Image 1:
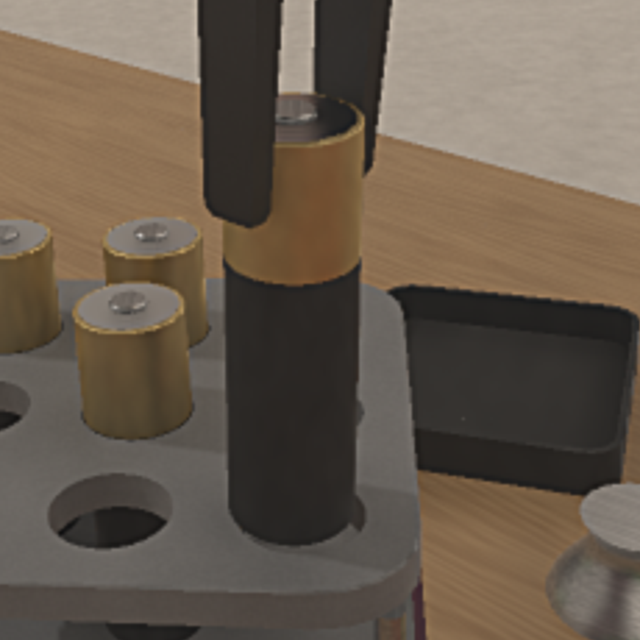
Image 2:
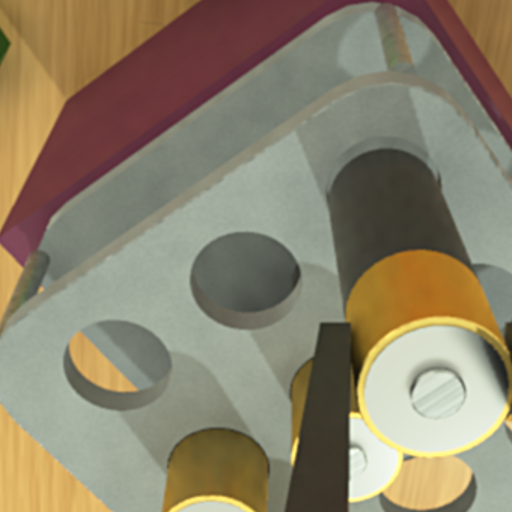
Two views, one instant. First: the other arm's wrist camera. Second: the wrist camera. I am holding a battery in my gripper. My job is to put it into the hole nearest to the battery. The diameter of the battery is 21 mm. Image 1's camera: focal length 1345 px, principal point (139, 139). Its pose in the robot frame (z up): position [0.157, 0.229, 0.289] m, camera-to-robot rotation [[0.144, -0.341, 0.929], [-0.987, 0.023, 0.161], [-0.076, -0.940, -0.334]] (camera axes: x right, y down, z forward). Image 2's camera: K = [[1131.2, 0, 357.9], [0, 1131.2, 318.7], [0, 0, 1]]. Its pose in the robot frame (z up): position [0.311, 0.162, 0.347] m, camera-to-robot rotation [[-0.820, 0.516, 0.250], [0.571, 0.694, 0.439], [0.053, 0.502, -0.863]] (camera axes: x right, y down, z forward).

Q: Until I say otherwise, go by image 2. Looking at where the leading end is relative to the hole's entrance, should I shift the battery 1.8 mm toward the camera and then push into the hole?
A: No. Tilt the battery's rear end 4° away from the camera, pivoting on its leading end. Then make that move, and push it straight in.

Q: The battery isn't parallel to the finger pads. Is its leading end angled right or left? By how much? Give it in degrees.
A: 4° left
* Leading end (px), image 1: (291, 505)
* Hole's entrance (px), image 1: (300, 513)
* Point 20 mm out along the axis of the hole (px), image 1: (296, 408)
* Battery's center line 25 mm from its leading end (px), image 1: (291, 378)
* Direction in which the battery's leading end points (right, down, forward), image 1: [0.04, 0.92, 0.39]
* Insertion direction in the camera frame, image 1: [0.08, 0.94, 0.33]
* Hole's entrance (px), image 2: (383, 191)
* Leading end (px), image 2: (384, 202)
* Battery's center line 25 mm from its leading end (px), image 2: (399, 255)
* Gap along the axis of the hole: 0.9 mm
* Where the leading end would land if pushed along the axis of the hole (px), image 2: (384, 200)
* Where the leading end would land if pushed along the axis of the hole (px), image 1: (291, 510)
